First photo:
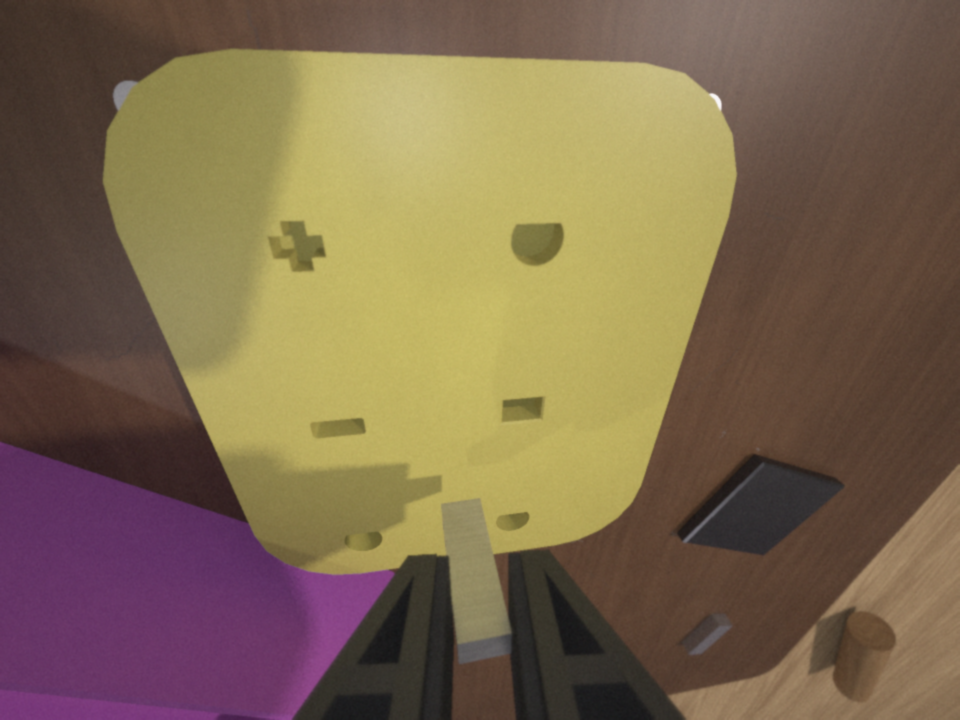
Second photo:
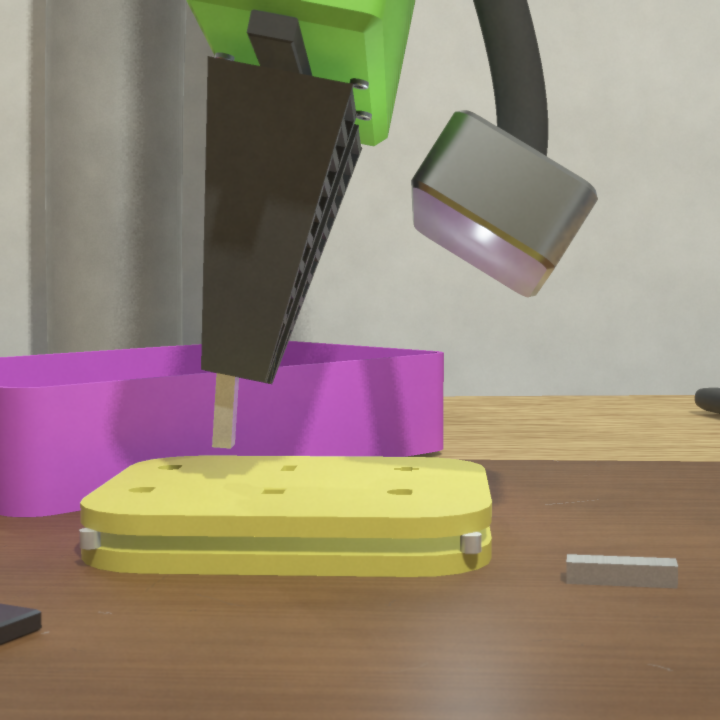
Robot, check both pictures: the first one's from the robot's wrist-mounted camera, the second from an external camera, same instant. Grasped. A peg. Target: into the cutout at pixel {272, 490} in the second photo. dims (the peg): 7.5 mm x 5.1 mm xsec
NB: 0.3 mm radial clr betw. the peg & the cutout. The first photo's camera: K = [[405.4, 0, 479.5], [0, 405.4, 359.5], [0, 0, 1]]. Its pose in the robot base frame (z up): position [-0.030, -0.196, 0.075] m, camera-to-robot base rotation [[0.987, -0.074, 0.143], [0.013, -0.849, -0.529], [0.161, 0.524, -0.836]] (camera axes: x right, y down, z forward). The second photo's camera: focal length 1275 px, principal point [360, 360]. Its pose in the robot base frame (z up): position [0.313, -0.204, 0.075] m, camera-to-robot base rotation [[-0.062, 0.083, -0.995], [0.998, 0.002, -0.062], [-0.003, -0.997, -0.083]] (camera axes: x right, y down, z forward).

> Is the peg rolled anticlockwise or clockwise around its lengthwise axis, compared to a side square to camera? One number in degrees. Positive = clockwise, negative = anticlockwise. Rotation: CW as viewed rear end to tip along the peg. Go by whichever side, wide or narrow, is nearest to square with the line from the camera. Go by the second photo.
8

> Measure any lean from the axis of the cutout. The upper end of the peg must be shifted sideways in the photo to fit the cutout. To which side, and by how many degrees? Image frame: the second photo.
Left, 4°

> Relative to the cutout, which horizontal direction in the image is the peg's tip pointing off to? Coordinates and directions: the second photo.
Left

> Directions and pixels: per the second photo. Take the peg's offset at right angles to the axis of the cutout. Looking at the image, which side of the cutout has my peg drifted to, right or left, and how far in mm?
Left, 12.8 mm

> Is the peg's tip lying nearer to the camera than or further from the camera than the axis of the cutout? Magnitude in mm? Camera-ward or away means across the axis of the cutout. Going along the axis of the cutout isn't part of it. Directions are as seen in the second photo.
15.7 mm further

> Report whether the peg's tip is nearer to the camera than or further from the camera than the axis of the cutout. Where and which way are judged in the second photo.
Further
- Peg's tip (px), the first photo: [461, 510]
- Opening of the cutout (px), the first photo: [522, 410]
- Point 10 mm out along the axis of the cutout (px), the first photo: [536, 446]
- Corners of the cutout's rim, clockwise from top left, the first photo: [503, 401], [543, 397], [540, 419], [501, 423]
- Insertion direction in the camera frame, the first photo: [-0.16, -0.52, 0.84]
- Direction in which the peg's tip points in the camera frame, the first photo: [-0.17, -0.46, 0.87]
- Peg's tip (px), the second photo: [223, 445]
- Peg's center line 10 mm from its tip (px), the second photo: [225, 408]
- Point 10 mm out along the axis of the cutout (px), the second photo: [272, 452]
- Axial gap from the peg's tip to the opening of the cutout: 9.7 mm
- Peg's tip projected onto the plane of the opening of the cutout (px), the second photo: [224, 481]
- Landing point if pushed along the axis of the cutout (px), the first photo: [455, 472]
